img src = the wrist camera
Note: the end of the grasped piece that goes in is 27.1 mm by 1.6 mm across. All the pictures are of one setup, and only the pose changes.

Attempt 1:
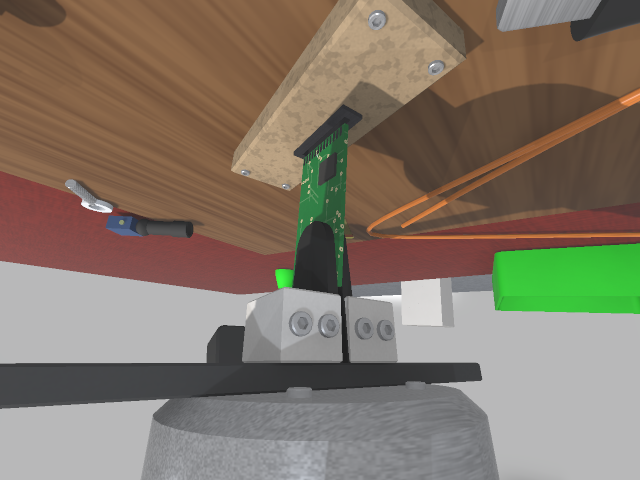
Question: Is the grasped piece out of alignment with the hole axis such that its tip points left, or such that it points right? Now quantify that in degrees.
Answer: 0°
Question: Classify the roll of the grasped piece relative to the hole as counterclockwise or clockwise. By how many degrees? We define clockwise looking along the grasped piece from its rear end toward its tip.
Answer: 0°
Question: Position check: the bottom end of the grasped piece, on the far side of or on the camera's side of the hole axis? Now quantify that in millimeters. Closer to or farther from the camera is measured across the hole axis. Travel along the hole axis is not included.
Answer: 0 mm
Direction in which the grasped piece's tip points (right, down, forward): [0.06, -0.95, 0.29]

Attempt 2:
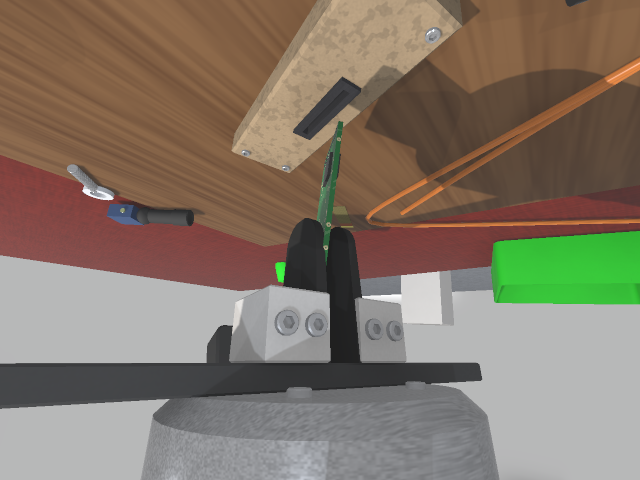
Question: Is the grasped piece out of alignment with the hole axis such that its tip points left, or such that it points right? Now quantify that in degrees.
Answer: 3° right
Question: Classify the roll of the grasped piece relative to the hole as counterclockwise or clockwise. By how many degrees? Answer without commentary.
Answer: 24° counterclockwise
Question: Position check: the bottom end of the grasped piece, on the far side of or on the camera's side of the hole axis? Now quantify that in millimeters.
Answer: 2 mm to the far side
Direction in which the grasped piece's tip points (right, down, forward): [0.12, -0.95, 0.29]

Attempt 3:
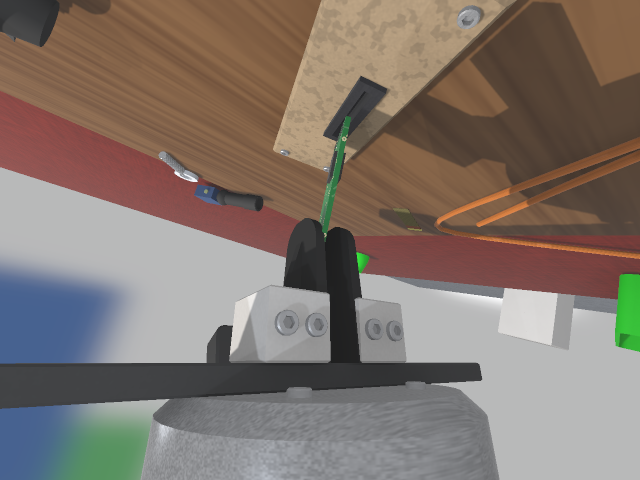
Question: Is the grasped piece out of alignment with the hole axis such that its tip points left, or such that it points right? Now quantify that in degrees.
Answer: 4° left
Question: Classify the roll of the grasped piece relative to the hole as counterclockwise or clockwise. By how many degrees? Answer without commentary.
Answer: 11° counterclockwise
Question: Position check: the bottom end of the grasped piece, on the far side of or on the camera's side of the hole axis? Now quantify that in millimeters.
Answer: 7 mm to the far side
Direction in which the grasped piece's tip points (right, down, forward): [0.20, -0.98, 0.04]

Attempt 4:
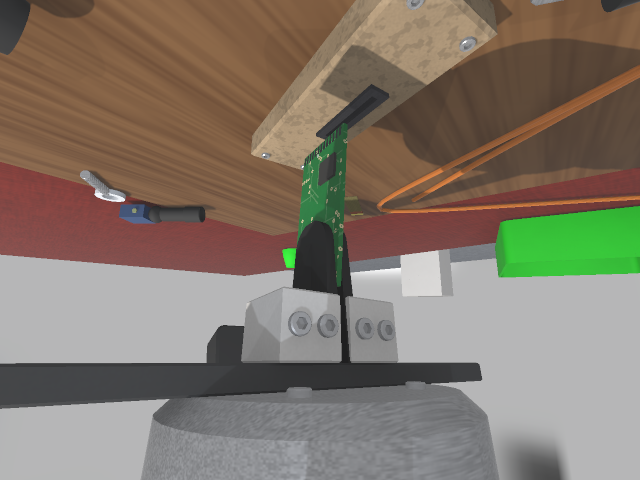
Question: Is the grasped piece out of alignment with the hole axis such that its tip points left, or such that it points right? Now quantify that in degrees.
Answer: 3° right
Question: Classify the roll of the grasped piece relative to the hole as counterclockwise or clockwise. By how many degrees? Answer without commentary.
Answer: 2° counterclockwise
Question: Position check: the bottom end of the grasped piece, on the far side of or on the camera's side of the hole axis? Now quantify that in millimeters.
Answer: 1 mm to the camera's side
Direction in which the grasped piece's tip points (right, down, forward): [0.06, -0.95, 0.29]

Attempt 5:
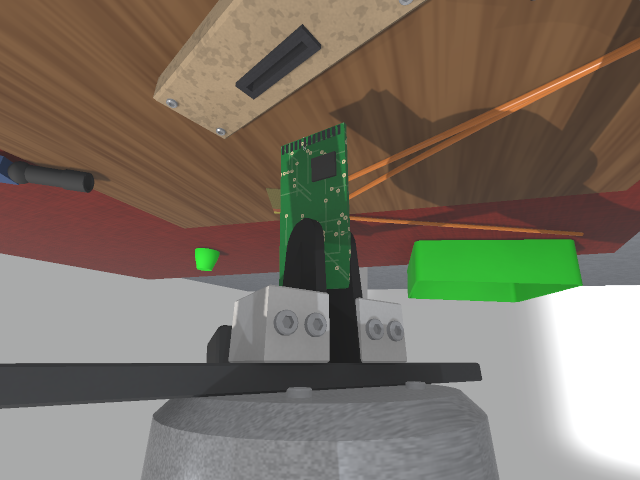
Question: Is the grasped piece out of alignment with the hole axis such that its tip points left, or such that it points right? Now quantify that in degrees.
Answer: 5° left
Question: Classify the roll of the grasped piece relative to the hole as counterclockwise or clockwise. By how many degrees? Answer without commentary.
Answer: 9° clockwise
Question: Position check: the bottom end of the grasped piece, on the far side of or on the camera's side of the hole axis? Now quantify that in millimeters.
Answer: 11 mm to the far side
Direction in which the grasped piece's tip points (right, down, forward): [-0.01, -0.98, 0.21]

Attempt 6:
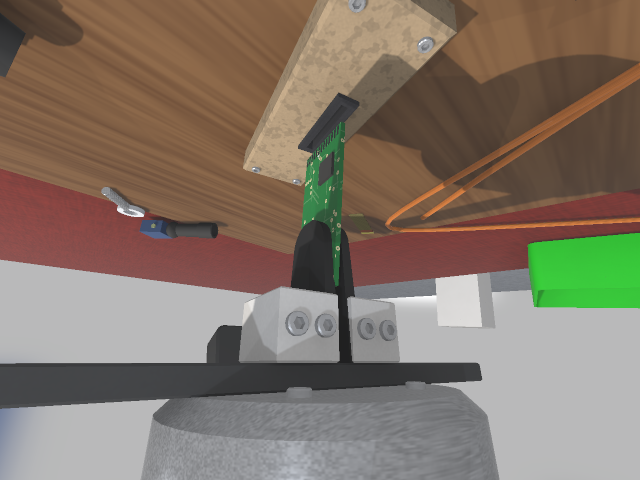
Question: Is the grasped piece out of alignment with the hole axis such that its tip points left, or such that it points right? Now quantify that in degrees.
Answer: 0°
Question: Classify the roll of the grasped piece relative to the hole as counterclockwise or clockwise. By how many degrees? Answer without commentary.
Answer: 0°
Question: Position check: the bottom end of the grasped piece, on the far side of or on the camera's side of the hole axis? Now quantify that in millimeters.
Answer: 0 mm
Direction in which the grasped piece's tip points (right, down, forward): [0.06, -0.95, 0.29]

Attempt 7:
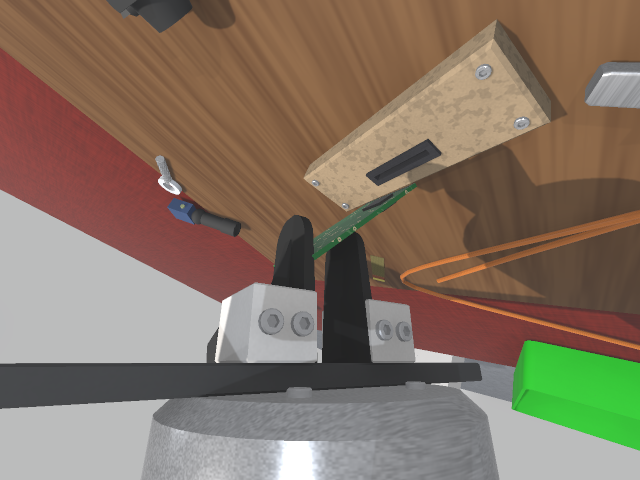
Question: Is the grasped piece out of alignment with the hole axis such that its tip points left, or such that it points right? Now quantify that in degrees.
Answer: 25° right
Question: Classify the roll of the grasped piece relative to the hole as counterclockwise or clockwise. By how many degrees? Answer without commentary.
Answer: 0°
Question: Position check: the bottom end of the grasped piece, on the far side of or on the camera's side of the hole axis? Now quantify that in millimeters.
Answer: 4 mm to the far side
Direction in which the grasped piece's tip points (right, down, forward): [0.70, -0.47, 0.54]

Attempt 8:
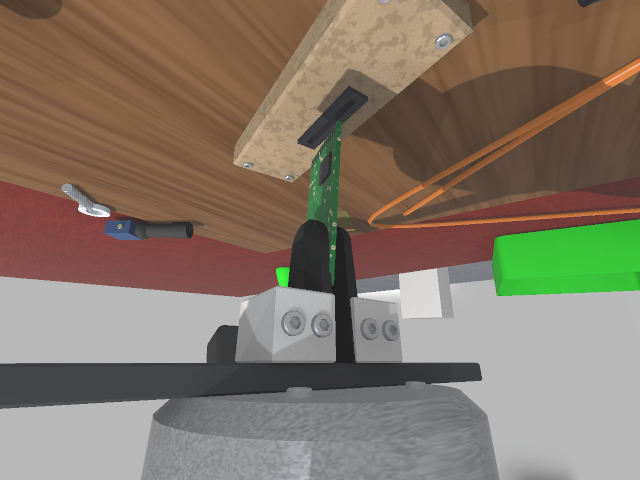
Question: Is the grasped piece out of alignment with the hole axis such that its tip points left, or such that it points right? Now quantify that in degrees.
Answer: 3° right
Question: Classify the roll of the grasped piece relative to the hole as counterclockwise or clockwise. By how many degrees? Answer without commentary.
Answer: 14° counterclockwise
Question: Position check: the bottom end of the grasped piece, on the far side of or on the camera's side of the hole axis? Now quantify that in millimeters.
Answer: 3 mm to the far side
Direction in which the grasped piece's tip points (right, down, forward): [0.06, -0.95, 0.29]
